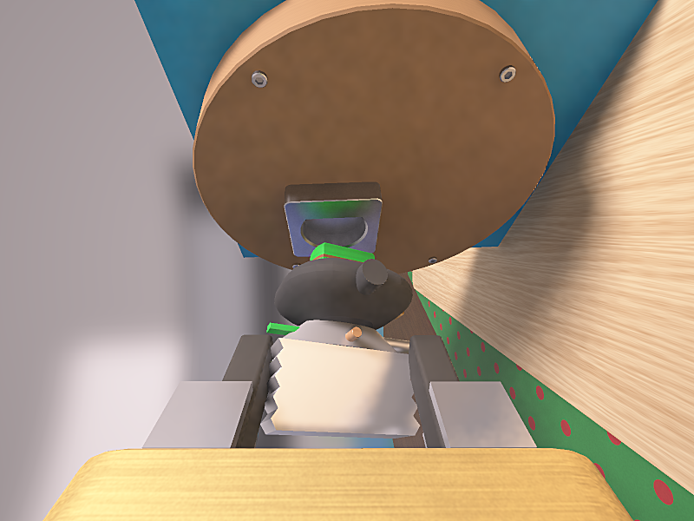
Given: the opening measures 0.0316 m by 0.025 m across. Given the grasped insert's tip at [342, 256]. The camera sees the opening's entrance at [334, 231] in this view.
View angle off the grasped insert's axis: 59°
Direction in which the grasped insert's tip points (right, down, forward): [0.00, -0.86, 0.51]
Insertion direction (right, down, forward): [-0.06, -0.84, 0.53]
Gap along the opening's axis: 14.4 mm
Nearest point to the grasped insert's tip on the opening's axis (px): [335, 255]
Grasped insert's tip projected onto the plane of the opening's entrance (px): [341, 232]

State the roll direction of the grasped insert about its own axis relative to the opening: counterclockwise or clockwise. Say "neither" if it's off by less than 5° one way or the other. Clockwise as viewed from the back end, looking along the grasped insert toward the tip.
Clockwise

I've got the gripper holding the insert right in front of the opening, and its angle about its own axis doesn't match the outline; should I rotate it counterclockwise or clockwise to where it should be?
Rotate it 22° counterclockwise.

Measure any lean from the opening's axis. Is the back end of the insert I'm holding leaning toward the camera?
No.

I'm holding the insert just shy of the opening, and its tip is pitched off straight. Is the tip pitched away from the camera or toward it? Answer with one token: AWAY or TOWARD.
TOWARD
